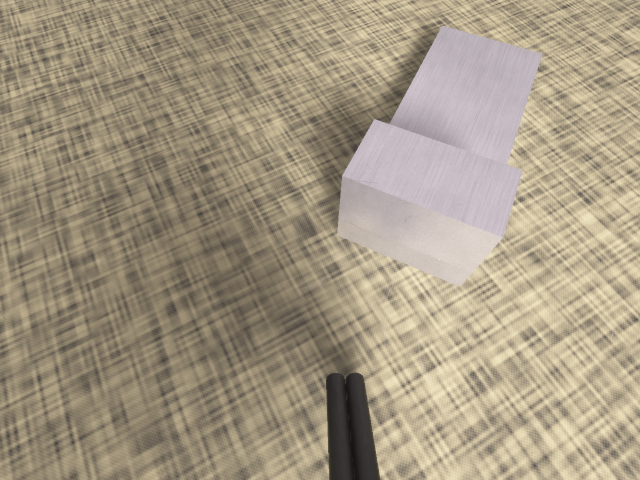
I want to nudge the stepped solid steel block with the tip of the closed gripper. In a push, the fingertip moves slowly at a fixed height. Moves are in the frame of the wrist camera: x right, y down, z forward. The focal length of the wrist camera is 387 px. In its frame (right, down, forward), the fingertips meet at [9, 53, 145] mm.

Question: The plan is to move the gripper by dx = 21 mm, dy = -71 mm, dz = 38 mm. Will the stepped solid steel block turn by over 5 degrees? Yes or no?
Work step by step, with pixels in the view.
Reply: The push goes from [345, 381] to [383, 201].
In the view, it goes mostly up.
The center of mass is at [443, 150]. Projected to the push's height, it's at [438, 161].
The push's line passes left of the center of mass.
Pushing up, left of the center of mass, turns it clockwise.
Answer: Yes
